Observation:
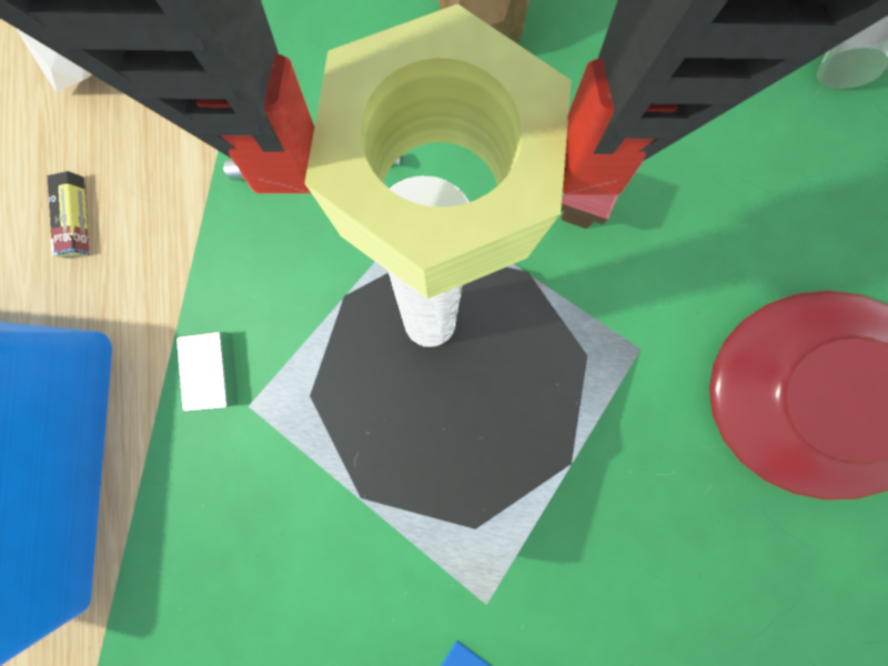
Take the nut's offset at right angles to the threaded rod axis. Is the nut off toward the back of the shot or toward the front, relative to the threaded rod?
Toward the front

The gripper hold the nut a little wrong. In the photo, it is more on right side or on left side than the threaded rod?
Right side

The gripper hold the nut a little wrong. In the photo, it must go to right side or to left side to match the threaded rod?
Left side

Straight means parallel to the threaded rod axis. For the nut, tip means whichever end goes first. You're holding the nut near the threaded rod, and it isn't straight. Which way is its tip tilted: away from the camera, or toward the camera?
away
